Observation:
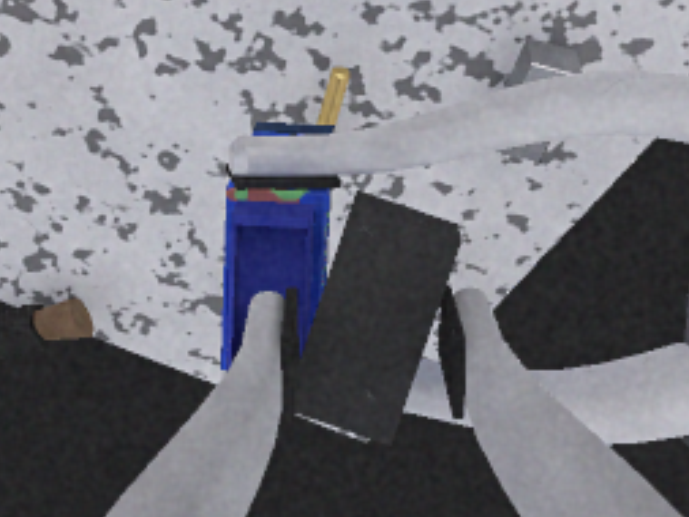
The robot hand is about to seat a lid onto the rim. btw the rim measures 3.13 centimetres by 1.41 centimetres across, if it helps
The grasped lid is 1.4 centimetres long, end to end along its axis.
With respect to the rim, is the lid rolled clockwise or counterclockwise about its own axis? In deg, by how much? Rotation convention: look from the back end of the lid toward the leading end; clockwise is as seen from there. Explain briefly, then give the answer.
Across its leading end, its midline runs from (324, 284) to (424, 318)
Matched to the rim, that would run from (322, 298) to (427, 305)
So it's rolled about 15° clockwise
So: Clockwise, 15 deg
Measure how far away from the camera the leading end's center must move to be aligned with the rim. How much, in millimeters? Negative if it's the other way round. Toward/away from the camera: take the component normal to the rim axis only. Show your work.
Leading end at (374, 301), rim at (268, 301)
Gap along the axis ≈ 2.3 mm
Pushed straight on, it lands at (374, 296)
Its miss has a component of 13.6 px toward the camera
Scale that way ≈ 5.4 px/mm
Offset = 13.6 / 5.4 = 2.5 mm
So: 2.5
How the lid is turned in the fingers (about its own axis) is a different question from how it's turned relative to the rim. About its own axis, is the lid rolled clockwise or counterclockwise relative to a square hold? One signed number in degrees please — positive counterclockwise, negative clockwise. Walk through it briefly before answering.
Across its leading end, its midline runs from (324, 284) to (424, 318)
Square in the fingers, that would run from (322, 301) to (427, 301)
So it's rolled about 19° clockwise
So: -19
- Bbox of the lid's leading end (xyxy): [293, 189, 457, 412]
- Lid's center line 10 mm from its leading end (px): (372, 318)
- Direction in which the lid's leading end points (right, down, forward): [0.06, -0.07, 1.00]
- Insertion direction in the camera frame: [0.01, -0.18, 0.98]
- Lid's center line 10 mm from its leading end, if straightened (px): (375, 324)
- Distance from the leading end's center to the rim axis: 18.6 mm
